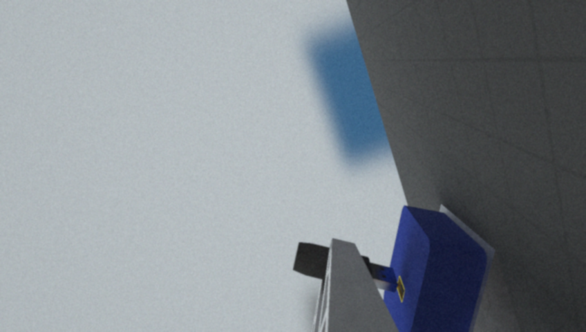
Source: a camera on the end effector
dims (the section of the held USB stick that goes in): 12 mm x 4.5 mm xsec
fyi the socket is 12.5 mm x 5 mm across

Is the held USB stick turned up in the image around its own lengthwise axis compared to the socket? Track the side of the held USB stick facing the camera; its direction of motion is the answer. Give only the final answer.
No
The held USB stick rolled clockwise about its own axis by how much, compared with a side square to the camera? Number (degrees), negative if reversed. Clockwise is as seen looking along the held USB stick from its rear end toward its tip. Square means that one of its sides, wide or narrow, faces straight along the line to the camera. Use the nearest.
33
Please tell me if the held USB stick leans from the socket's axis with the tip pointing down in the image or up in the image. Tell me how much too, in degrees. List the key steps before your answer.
Tip at [394, 279]
30 mm back along its center line: [328, 263]
If it were straight, that would be at [327, 265]
The difference has a component of 1.6 px up in the image
At about 2.3 px/mm, that's 1.6 / 2.3 = 0.7 mm
Its rear end leans asin(0.7 / 30) = 1° that way, so its tip points down in the image
Answer: 1 degree down
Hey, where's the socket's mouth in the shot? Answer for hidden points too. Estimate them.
[400, 288]
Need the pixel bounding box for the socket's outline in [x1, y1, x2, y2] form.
[397, 276, 404, 301]
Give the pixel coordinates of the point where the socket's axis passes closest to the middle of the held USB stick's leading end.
[392, 286]
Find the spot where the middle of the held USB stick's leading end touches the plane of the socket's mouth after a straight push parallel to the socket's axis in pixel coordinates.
[402, 281]
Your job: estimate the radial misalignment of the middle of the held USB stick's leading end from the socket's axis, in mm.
3.4
